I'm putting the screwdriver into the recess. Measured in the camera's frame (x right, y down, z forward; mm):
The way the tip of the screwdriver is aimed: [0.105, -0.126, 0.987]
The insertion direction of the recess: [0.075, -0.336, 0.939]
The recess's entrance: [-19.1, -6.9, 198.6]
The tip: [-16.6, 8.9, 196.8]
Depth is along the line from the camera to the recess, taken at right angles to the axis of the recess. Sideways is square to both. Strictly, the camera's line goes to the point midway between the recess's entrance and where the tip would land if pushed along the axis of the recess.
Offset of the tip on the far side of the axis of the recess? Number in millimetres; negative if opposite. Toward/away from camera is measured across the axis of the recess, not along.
11.6
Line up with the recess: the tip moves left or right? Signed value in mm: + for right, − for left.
-8.8
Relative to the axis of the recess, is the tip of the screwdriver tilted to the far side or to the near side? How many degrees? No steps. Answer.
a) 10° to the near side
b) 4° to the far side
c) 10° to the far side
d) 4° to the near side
c
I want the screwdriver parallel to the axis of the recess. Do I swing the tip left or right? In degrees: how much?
7° left
